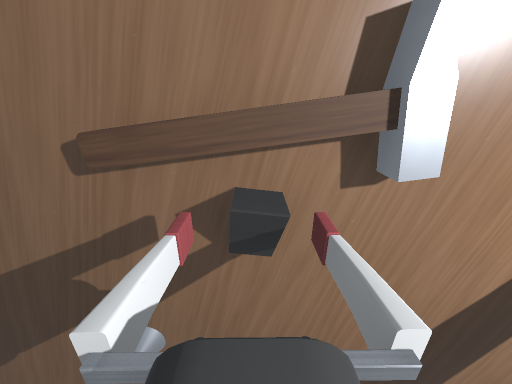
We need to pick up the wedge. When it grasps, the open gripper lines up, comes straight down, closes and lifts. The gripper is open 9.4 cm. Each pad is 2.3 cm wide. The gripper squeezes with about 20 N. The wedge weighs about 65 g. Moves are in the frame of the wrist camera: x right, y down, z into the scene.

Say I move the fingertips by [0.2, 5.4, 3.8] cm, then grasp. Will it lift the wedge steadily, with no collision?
No

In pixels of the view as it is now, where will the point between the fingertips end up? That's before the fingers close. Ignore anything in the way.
[255, 276]

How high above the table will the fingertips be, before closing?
1.9 cm
